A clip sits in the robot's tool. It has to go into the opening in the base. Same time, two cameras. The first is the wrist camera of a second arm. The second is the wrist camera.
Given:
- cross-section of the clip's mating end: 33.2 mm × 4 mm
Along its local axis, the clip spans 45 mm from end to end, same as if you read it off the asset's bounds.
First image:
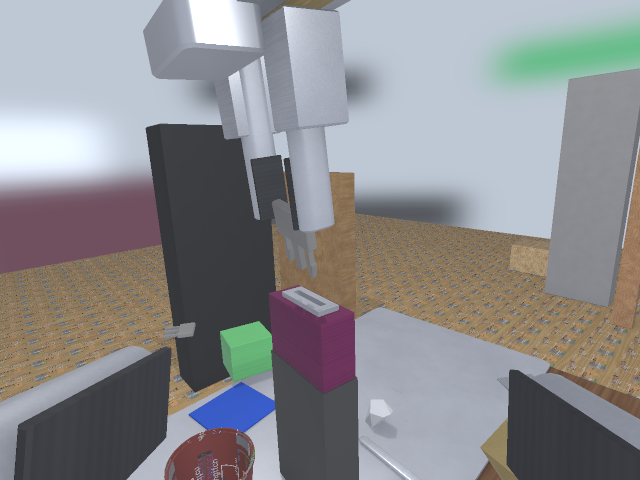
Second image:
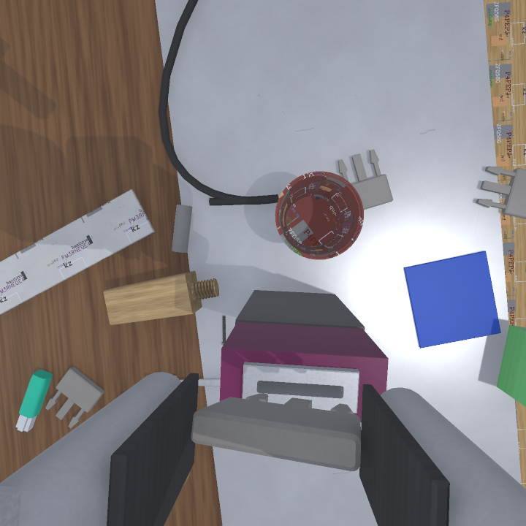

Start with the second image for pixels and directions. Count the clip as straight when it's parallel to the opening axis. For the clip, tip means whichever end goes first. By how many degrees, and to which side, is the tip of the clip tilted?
10° to the right
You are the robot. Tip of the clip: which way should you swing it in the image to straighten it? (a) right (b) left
b
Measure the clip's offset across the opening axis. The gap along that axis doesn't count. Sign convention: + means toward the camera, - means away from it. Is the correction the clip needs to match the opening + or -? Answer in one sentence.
The correction is -.
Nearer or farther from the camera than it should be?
nearer
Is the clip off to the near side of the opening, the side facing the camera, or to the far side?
near
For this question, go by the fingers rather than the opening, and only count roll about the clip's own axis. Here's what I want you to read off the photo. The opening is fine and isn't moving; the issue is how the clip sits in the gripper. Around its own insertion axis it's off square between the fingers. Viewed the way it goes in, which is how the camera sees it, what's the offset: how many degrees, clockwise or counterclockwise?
2 degrees clockwise
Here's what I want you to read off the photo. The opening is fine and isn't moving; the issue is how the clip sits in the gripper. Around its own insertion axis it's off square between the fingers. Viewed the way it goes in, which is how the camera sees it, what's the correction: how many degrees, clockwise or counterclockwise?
2 degrees counterclockwise
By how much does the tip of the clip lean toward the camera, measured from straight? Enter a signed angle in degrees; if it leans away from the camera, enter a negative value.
-17°
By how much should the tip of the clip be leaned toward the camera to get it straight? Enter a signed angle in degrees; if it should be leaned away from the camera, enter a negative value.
17°
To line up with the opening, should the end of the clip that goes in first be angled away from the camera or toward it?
toward
